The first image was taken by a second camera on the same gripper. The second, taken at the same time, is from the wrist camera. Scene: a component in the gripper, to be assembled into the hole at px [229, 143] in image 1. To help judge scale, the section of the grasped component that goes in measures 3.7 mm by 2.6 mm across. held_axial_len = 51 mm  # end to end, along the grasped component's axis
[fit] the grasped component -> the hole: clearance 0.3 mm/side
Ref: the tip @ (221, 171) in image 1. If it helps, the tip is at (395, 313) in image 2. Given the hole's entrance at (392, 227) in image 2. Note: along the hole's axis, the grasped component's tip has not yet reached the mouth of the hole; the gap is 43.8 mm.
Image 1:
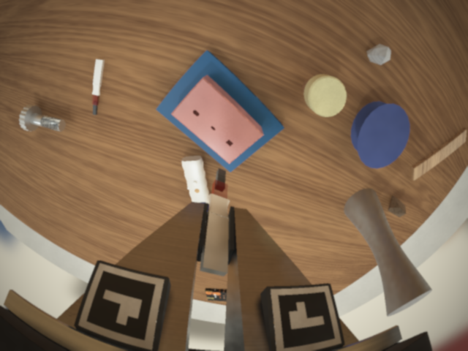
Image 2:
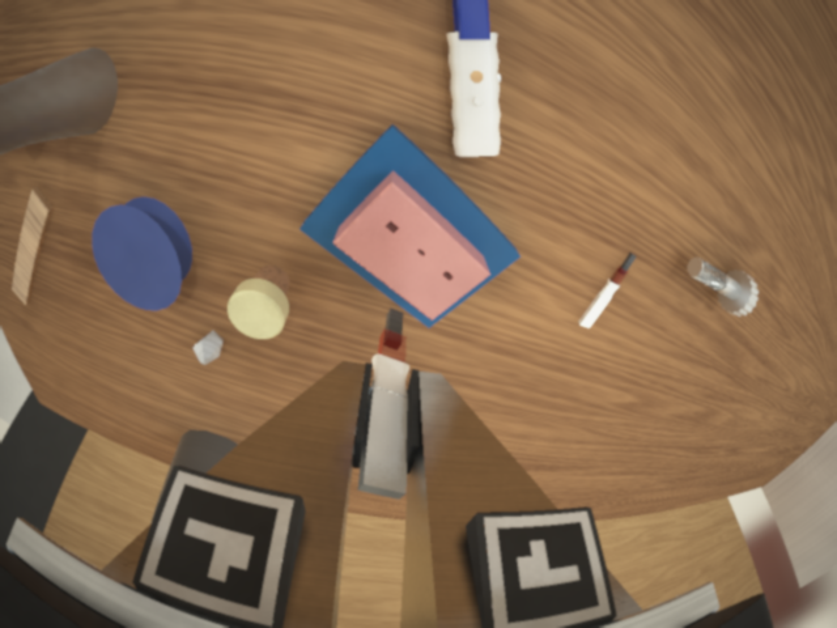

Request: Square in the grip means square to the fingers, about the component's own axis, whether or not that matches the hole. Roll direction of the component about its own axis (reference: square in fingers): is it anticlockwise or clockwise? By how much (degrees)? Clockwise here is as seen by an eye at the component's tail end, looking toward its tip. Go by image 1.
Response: Unclear from this view: somewhere between 20° clockwise and 13° anticlockwise. I'd look again from closer, or from another side.
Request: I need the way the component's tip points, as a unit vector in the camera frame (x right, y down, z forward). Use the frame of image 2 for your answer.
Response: [0.00, -0.59, 0.81]
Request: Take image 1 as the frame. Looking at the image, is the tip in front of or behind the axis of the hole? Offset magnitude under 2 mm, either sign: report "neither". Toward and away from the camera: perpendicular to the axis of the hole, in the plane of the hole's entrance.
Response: in front
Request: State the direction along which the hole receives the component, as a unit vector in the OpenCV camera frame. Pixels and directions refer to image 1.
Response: [0.03, -0.56, 0.83]
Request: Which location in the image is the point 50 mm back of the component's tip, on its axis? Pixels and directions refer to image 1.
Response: (213, 270)
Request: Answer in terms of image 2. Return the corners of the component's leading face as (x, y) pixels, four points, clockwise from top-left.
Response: (390, 307), (403, 312), (399, 319), (386, 314)
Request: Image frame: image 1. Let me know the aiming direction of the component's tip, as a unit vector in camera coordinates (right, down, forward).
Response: [0.00, -0.59, 0.81]
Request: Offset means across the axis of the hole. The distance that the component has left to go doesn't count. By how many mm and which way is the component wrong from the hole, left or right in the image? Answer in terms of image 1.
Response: 2.5 mm left
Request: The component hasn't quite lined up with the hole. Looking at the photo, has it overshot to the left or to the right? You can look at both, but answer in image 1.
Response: It has overshot to the left.
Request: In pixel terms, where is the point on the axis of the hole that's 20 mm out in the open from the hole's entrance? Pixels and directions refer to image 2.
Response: (390, 253)
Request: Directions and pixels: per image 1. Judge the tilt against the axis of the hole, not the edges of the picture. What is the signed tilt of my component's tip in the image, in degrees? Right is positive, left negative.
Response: -2°
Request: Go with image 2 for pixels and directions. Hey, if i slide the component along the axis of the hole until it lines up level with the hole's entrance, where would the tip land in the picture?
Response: (397, 240)
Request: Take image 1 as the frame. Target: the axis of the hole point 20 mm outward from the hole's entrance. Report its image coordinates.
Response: (227, 157)
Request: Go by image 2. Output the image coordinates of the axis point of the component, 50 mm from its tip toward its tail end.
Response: (382, 489)
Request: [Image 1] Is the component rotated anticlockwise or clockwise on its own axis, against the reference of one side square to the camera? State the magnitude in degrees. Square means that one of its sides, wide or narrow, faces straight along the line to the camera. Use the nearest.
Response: Hard to tell from this view: somewhere between 31° clockwise and 16° anticlockwise. I'd look again from closer, or from another side.
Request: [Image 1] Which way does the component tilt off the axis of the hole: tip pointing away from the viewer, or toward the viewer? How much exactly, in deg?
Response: toward, 2°
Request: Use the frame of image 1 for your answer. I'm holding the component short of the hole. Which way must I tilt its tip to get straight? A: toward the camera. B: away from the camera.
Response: B
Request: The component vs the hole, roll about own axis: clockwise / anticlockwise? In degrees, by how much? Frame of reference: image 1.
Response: Unclear from this view: probably between 9° anticlockwise and 42° anticlockwise. A closer look or another angle would help.
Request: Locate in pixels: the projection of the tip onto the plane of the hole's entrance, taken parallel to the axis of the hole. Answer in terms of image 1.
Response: (226, 135)
